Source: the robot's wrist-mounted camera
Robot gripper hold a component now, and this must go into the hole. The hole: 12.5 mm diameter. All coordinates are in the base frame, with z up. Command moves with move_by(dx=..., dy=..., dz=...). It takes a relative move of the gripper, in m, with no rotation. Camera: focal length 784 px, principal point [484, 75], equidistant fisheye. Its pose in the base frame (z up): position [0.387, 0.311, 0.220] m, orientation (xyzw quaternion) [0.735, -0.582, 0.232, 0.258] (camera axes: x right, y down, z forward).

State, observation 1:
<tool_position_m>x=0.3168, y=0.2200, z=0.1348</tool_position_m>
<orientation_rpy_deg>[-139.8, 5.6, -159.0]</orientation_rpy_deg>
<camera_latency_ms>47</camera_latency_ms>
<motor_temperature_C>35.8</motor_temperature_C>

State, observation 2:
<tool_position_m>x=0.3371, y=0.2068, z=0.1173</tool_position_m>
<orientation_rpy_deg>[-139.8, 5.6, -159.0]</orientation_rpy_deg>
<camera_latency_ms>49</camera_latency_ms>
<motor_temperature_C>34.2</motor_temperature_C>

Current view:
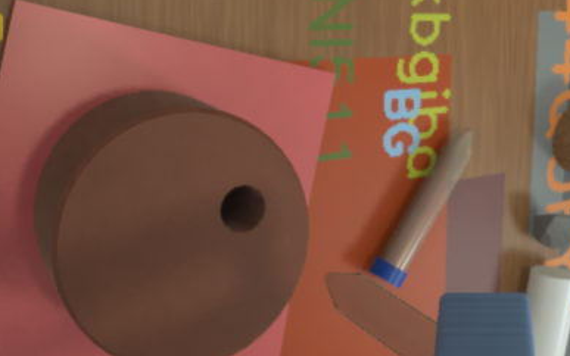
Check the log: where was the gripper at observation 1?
x=0.3168, y=0.2200, z=0.1348
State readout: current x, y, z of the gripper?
x=0.3371, y=0.2068, z=0.1173
